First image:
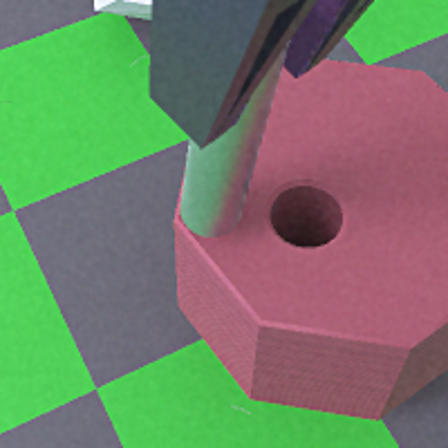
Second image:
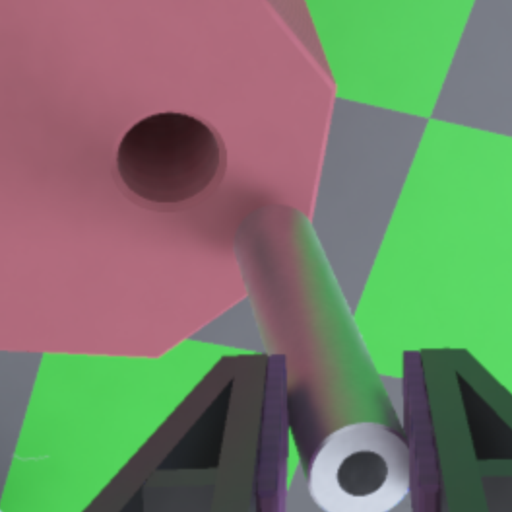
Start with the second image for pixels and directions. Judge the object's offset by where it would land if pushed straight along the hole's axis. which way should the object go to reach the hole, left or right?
left
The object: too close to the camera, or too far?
Too far
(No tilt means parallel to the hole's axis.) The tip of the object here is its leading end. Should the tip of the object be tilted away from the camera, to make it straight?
No
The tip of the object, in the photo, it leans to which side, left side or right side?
left
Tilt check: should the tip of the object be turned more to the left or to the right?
right
